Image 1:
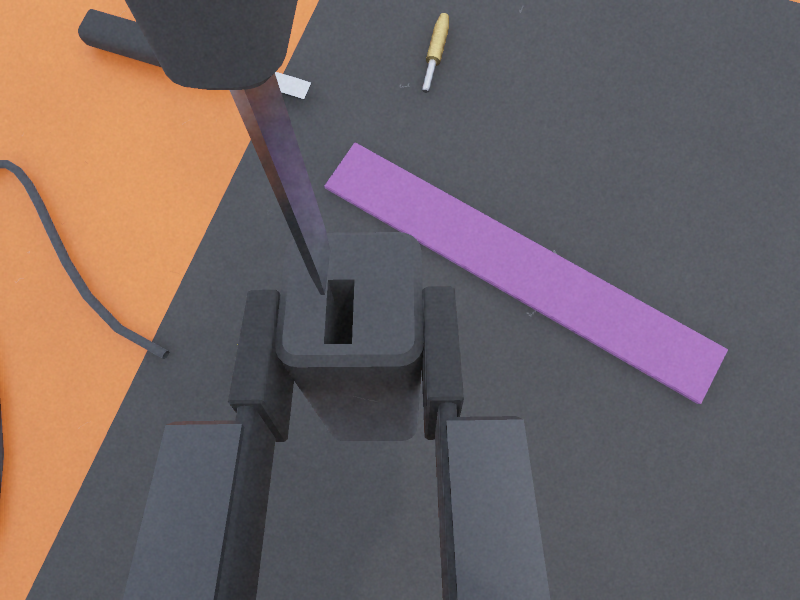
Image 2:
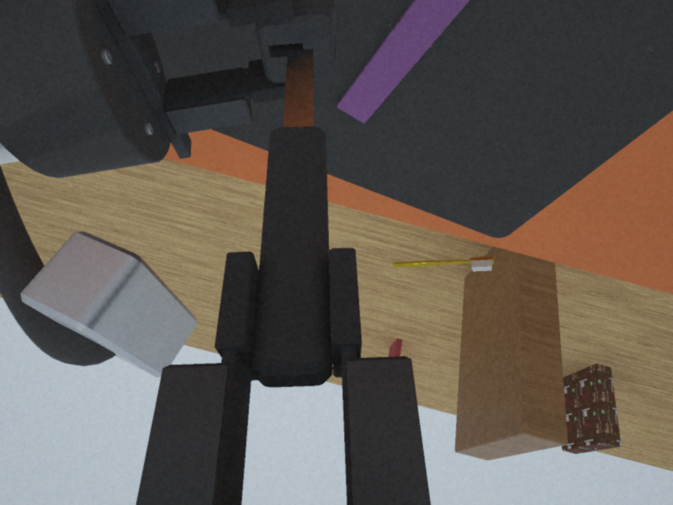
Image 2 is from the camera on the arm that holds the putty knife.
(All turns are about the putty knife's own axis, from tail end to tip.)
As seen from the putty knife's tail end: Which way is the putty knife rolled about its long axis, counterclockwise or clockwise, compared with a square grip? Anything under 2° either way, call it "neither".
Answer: neither
